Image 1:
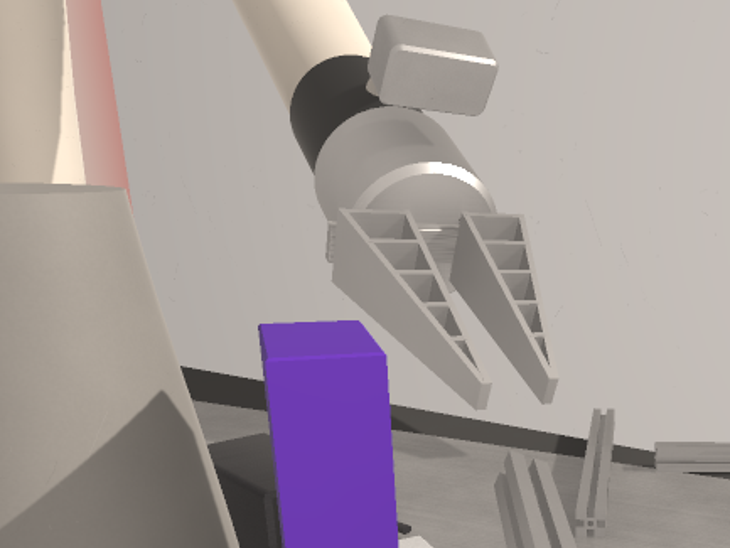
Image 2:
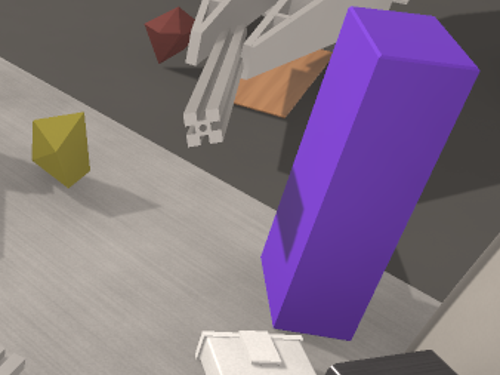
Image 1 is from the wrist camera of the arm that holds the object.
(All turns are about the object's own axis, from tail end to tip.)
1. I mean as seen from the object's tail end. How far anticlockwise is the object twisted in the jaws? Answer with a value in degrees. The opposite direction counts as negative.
-23

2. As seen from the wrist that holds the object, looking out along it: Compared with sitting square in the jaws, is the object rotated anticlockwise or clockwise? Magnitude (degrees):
23° clockwise

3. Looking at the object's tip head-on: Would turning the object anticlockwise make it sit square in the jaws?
no

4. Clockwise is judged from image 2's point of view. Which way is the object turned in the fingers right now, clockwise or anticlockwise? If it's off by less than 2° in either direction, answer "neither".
anticlockwise
